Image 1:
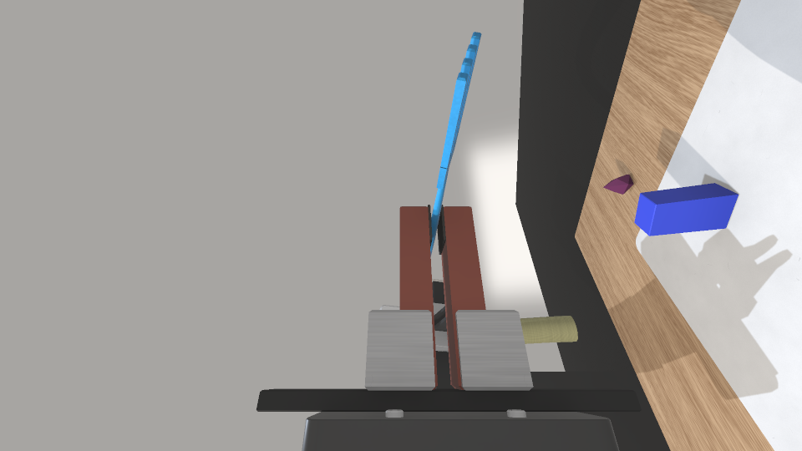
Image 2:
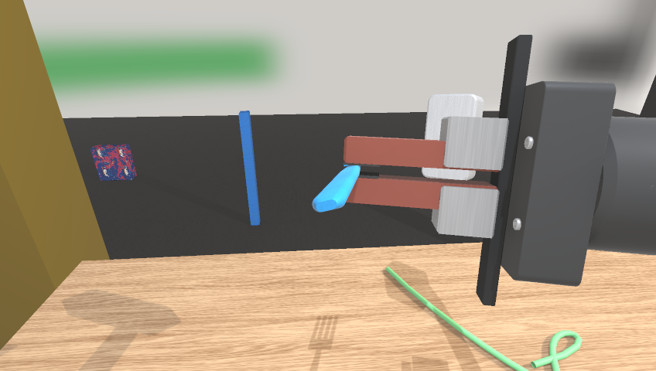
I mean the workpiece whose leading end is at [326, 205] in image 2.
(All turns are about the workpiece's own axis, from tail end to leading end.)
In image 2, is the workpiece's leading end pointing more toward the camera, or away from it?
Toward
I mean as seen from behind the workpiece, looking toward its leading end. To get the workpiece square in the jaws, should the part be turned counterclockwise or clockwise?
Counterclockwise
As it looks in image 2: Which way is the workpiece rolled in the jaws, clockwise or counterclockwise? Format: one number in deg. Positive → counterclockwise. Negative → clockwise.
18
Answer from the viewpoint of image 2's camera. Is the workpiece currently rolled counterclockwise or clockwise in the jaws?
Counterclockwise
